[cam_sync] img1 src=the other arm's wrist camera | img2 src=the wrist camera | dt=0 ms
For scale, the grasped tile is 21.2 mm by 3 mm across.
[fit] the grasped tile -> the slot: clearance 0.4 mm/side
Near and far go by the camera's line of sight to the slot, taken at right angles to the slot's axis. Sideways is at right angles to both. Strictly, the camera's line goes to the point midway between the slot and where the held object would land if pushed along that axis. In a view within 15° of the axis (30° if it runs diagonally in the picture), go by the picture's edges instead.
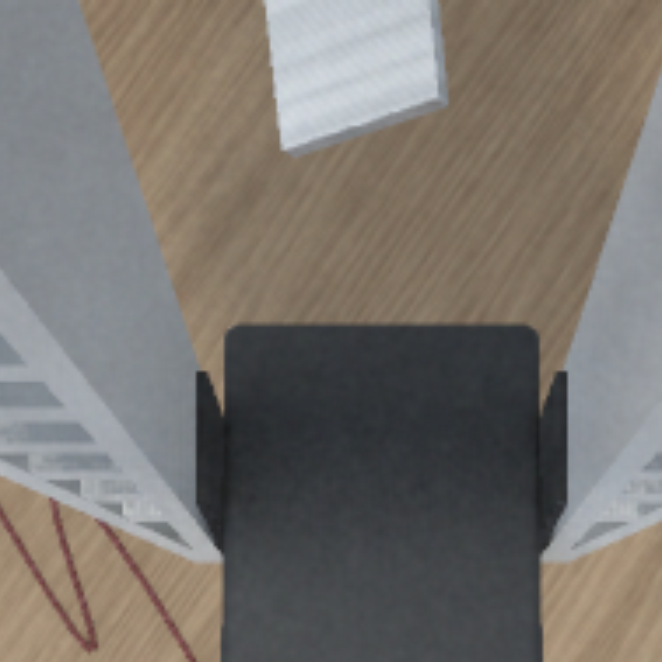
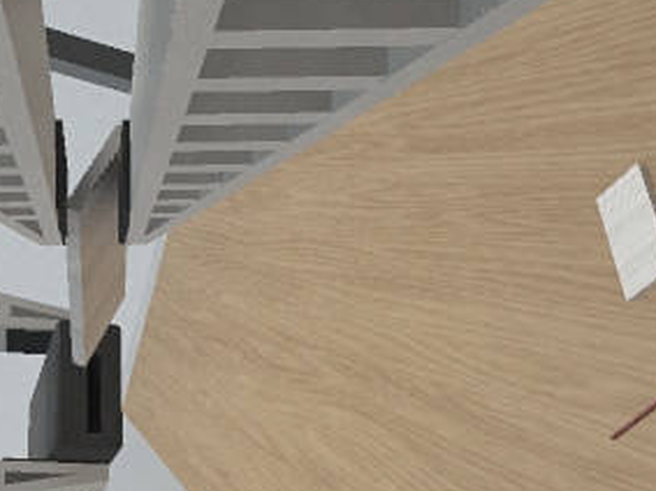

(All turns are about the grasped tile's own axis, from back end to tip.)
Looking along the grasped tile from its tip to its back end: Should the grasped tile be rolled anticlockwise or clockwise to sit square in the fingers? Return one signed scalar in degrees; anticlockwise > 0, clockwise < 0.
-27
